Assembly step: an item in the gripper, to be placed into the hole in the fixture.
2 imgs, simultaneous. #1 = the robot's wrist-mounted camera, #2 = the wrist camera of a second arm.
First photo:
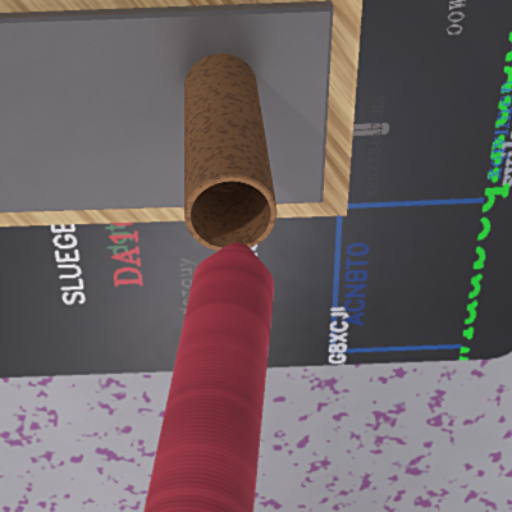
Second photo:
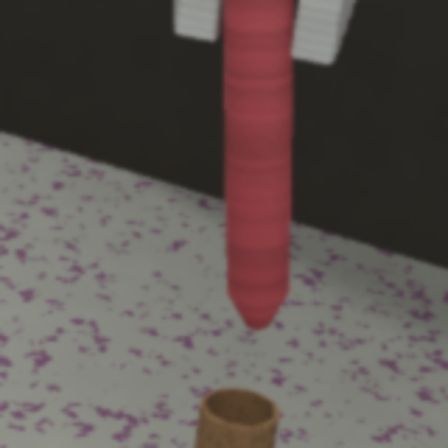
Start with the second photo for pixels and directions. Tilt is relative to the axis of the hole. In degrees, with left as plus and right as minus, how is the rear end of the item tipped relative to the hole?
+8°

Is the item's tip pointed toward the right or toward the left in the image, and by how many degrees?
Toward the right, 8°

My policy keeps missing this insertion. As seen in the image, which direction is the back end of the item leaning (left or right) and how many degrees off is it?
Left, 8 degrees

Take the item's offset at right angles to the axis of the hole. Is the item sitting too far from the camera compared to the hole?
Yes

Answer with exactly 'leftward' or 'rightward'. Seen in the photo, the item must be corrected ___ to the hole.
leftward

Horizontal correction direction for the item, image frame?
left

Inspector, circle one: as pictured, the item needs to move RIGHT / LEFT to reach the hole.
Left
